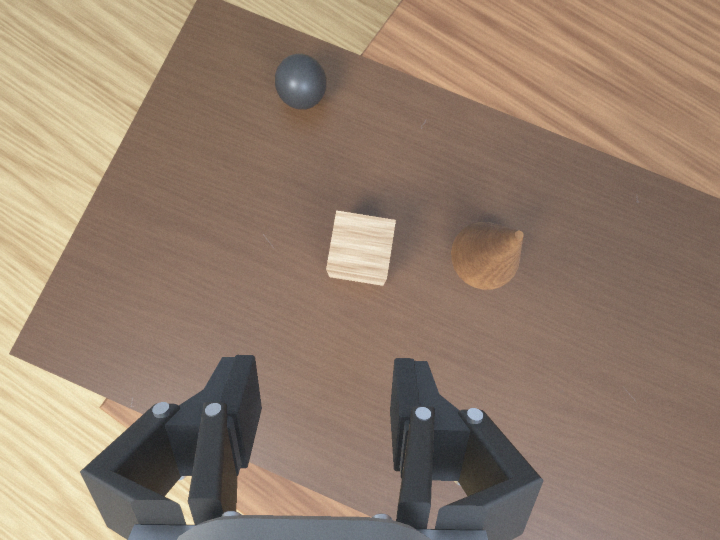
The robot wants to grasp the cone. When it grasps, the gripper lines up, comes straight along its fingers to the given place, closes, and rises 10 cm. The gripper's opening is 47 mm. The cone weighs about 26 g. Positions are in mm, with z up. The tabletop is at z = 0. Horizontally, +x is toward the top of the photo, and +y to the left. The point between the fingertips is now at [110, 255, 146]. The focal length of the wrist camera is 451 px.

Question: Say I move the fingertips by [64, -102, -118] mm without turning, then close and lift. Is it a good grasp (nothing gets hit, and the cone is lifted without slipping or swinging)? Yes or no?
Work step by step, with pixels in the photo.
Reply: Open fingertips: [461, 260] and [535, 261]
Their height above the table: 28 mm
Way in: clear.
The fingers overlap it by 14 mm from their tips.
Width at the pads: 25 mm
Once gripped, the pads press on it about 25° from head-on.
Weight: about 26 g
Center of mass: [493, 250]
The pads can hold that.
Answer: Yes
